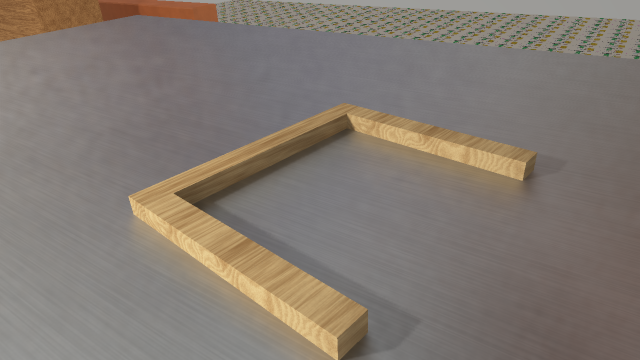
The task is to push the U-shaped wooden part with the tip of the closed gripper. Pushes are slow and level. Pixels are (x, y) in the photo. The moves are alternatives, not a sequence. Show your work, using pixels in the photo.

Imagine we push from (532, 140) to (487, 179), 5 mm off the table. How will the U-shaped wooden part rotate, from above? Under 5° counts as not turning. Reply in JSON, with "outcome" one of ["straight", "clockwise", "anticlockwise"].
Center of mass: (314, 171)
Looking along the push, its line passes 74 mm left of the center of mass.
Pushing on the left turns it clockwise.
Answer: {"outcome": "clockwise"}

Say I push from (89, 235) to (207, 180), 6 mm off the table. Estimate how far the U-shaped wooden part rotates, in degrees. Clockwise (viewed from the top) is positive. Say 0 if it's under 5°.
Center of mass: (314, 171)
Looking along the push, its line passes 36 mm left of the center of mass.
Pushing on the left turns it clockwise.
Answer: 10

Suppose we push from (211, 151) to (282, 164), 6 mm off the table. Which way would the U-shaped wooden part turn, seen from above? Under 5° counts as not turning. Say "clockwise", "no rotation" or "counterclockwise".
Center of mass: (314, 171)
The line of the push goes through the center of mass.
That leaves almost no lever to turn it.
Answer: no rotation

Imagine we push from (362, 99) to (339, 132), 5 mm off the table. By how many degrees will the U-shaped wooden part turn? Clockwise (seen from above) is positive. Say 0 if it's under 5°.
Center of mass: (314, 171)
Looking along the push, its line passes 1 mm right of the center of mass.
That leaves almost no lever to turn it.
Answer: 0

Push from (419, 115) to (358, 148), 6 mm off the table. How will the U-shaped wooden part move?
Center of mass: (314, 171)
Looking along the push, its line passes 2 mm left of the center of mass.
That leaves almost no lever to turn it.
Answer: It slides along with almost no turn.

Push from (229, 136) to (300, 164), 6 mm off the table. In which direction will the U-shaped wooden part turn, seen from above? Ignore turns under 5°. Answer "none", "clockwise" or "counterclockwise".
Center of mass: (314, 171)
The line of the push goes through the center of mass.
That leaves almost no lever to turn it.
Answer: none
